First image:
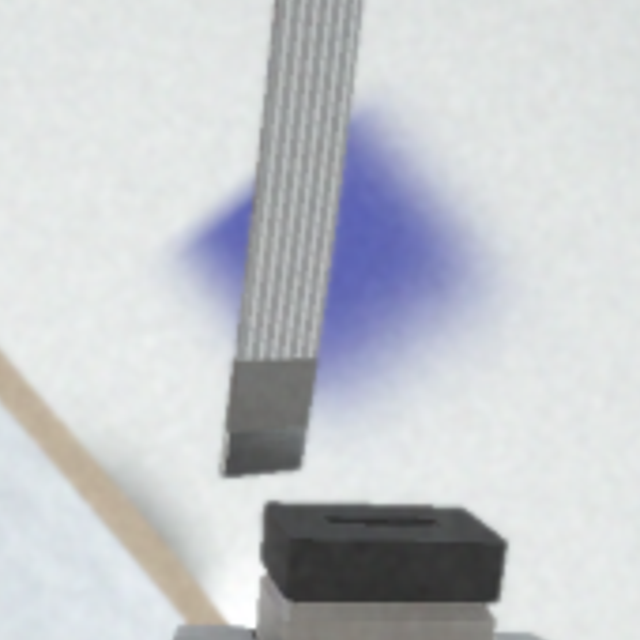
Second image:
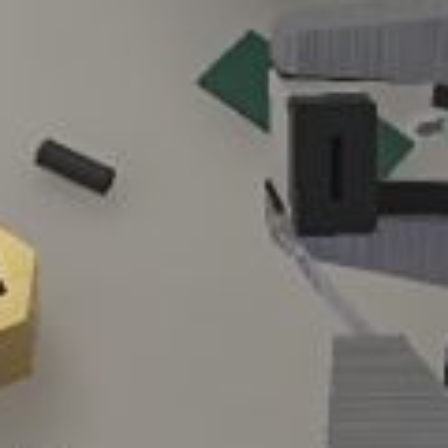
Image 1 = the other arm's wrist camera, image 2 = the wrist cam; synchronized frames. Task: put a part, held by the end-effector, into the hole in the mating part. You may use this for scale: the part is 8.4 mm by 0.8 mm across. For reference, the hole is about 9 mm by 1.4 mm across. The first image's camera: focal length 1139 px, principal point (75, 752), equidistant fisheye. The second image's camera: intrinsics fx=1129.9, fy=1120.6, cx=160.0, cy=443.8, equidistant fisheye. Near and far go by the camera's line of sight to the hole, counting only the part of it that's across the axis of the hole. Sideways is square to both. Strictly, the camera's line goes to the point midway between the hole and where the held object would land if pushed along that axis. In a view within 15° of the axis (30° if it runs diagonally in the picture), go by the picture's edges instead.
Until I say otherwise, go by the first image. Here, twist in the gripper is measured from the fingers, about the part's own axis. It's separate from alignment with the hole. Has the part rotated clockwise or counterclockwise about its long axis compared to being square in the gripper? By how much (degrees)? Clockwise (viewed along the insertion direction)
Counterclockwise, 31 deg
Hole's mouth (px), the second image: (336, 170)
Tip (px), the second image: (287, 243)
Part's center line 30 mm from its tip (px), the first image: (307, 114)

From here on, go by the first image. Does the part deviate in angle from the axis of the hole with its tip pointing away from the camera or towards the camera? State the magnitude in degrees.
Away, 4 deg

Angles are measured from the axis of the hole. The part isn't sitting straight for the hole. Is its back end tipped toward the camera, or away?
Toward
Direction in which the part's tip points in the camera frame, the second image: [-0.15, -0.45, 0.88]
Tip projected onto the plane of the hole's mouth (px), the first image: (259, 496)

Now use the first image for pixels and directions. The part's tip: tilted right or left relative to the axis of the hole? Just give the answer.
Left
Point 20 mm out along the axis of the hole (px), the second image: (371, 223)

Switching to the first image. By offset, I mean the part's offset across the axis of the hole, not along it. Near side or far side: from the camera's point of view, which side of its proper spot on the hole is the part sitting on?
Far side

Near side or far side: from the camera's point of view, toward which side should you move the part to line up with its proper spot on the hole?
Near side
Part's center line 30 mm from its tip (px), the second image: (359, 327)
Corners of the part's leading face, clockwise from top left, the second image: (269, 218), (275, 215), (305, 267), (300, 271)
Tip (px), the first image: (260, 473)
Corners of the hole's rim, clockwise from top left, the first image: (328, 517), (432, 520), (438, 525), (333, 522)
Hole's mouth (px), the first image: (384, 521)
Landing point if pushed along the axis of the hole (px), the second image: (285, 237)

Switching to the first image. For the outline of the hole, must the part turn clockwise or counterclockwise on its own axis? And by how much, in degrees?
Clockwise, 27 deg

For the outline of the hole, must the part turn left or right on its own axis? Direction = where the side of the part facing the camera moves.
Left

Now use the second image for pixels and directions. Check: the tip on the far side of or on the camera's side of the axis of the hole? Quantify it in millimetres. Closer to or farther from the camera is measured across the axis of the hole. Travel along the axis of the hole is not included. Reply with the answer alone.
Far side, 5.1 mm

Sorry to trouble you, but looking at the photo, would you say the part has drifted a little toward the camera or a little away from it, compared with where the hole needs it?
away

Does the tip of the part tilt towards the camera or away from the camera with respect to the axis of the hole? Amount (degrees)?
Away, 1 deg
